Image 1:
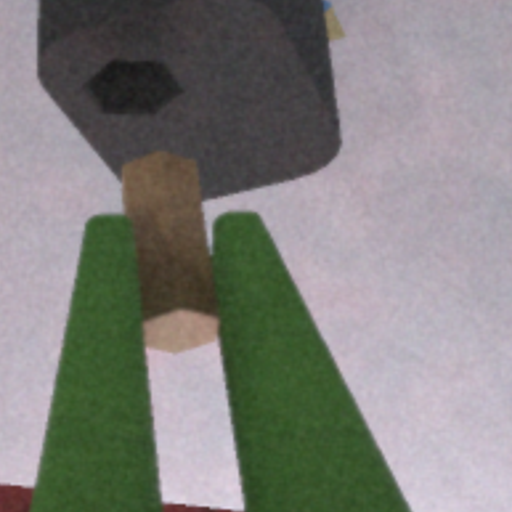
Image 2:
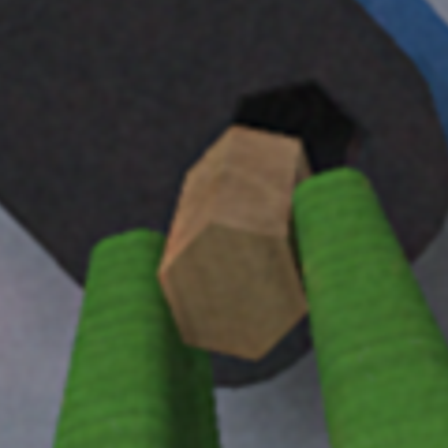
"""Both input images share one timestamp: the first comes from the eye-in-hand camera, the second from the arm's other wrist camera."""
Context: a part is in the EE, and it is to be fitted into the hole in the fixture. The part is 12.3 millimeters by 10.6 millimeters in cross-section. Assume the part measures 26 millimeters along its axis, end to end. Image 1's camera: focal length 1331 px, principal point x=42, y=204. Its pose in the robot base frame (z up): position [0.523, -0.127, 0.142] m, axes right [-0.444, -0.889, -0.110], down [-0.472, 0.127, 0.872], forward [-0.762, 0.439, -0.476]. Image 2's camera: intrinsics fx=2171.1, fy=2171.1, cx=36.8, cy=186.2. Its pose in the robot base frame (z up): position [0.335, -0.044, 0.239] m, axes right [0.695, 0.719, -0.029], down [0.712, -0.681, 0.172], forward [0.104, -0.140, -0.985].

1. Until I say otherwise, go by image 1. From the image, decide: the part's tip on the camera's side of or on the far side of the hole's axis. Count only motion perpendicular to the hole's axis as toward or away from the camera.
Far side
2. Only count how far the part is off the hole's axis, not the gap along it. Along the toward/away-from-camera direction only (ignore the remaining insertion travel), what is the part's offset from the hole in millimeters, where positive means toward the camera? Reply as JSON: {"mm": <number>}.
{"mm": -2}
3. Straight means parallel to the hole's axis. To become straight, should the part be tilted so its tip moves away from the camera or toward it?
It should be tilted so its tip moves toward the camera.
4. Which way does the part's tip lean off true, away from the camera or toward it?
Away
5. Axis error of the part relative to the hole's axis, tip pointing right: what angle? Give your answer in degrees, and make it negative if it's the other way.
-4
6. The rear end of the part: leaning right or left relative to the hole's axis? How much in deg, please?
4 degrees right
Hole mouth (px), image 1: x=132, y=88
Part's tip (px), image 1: x=158, y=175
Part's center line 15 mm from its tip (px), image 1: x=169, y=262
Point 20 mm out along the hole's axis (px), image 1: x=136, y=201
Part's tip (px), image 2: x=253, y=187
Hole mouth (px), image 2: x=293, y=152
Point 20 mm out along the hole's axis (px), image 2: x=294, y=205
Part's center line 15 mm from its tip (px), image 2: x=242, y=244
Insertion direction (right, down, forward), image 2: [0.11, -0.25, 0.96]
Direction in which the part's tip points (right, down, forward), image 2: [0.15, -0.32, 0.94]
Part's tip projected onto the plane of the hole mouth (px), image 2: x=255, y=150
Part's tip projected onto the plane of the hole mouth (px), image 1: x=154, y=93
